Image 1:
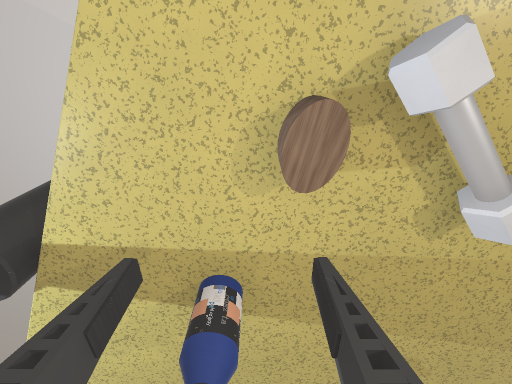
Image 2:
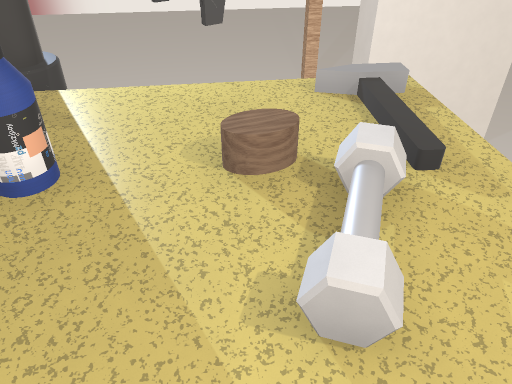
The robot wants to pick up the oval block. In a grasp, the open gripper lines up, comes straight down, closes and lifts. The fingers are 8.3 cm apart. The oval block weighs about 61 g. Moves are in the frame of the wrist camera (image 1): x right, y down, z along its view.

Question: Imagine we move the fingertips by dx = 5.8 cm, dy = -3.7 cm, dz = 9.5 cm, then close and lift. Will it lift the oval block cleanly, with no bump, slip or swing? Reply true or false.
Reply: false

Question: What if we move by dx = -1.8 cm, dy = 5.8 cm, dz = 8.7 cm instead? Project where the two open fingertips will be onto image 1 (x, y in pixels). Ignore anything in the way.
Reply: (168, 305) and (267, 305)

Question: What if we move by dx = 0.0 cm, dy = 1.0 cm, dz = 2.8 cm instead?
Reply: (162, 271) and (301, 270)
